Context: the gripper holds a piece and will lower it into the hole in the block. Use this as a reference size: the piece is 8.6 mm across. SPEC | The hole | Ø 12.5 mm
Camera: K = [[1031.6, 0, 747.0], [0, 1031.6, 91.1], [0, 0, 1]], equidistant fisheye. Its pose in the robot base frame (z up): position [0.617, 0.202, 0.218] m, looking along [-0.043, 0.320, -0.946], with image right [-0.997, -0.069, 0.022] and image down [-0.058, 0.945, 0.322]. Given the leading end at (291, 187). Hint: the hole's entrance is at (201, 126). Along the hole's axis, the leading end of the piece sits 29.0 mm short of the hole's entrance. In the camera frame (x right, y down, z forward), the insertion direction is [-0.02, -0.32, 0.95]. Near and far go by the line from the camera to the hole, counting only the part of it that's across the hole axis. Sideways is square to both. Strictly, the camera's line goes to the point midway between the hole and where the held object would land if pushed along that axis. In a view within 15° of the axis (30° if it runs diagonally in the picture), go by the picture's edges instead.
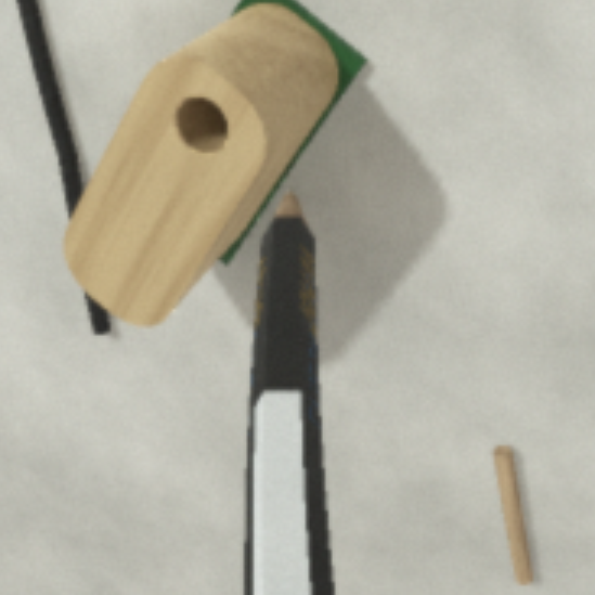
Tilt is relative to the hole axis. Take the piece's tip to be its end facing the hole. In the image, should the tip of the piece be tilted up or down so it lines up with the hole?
down

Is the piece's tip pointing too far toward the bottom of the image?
No

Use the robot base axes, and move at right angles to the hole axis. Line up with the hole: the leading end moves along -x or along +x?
+x

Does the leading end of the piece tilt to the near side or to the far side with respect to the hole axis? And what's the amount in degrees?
17° to the far side

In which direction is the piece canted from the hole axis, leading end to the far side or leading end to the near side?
far side

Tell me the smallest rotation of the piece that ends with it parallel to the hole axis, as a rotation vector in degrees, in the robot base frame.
[-1, 21, 0]

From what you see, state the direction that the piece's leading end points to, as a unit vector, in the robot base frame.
[0.36, 0.02, -0.93]

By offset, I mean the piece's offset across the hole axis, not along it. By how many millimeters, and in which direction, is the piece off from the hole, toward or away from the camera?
26 mm toward the camera

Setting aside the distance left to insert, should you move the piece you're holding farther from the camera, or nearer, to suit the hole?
Farther

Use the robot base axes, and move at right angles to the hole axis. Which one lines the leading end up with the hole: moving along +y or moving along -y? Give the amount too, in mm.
2 mm +y

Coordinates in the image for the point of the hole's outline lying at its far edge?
(184, 142)

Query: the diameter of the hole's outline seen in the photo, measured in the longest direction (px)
60

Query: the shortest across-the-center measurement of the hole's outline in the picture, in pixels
48

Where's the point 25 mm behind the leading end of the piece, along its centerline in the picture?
(287, 252)

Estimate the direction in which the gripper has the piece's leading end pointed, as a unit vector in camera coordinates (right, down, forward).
[-0.38, -0.30, 0.88]

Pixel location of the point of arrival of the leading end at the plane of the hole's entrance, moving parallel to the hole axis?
(345, 128)
